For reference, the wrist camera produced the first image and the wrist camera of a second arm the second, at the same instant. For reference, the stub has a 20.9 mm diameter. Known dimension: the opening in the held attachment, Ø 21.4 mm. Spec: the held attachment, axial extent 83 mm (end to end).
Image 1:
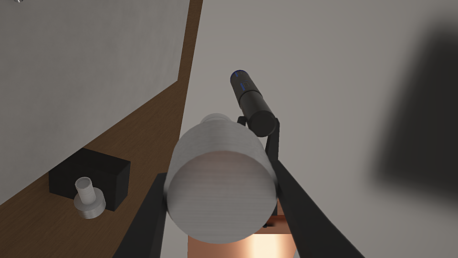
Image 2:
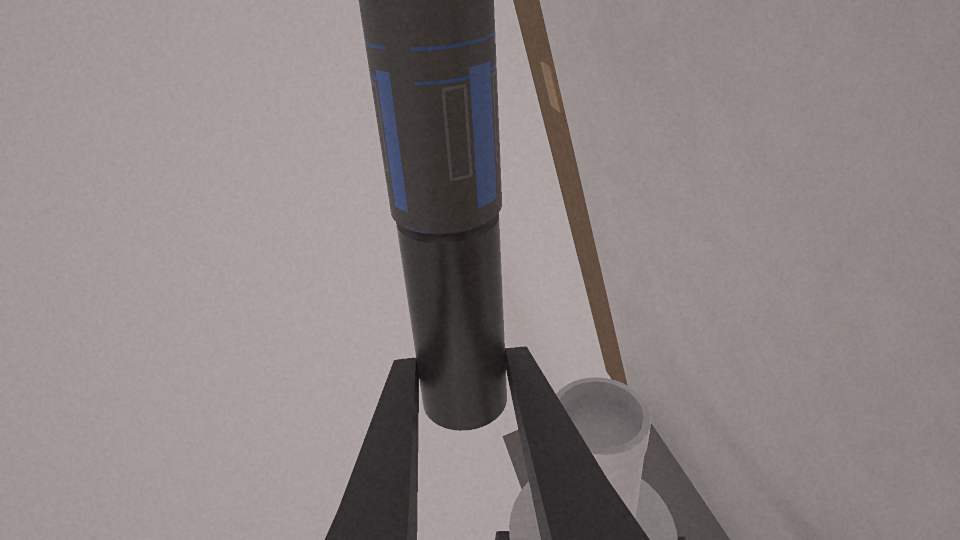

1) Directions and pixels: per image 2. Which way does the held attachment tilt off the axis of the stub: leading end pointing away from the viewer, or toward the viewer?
Toward
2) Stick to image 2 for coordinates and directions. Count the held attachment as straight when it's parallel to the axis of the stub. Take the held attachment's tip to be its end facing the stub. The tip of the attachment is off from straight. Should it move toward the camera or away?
away
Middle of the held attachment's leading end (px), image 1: (216, 130)
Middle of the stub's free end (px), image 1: (262, 125)
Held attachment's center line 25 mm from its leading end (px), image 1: (217, 144)
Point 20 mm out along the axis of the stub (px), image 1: (268, 136)
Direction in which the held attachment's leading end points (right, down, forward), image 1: [-0.07, -0.35, 0.94]
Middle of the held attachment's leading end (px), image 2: (599, 412)
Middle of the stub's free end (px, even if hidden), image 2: (465, 404)
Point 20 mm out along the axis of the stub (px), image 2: (470, 458)
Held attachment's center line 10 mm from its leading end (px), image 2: (597, 438)
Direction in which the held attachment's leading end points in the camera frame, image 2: [-0.07, -0.81, -0.58]
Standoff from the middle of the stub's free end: 0.0041 m
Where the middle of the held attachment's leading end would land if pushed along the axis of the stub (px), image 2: (600, 400)
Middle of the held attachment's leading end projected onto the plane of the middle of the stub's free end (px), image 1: (216, 127)
